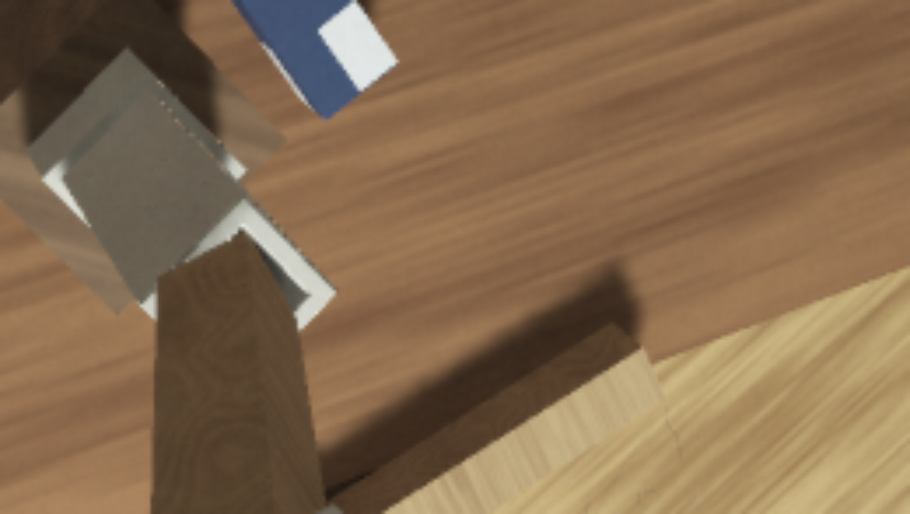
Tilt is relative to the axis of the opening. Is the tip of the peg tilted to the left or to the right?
The tip is tilted to the right.

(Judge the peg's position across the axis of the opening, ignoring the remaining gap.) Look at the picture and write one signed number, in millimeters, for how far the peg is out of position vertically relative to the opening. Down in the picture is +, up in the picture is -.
-3.5 mm

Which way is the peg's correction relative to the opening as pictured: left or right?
Right

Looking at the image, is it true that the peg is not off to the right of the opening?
Yes

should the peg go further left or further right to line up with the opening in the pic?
further right

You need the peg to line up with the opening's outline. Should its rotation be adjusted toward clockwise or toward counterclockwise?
It should be adjusted toward counterclockwise.
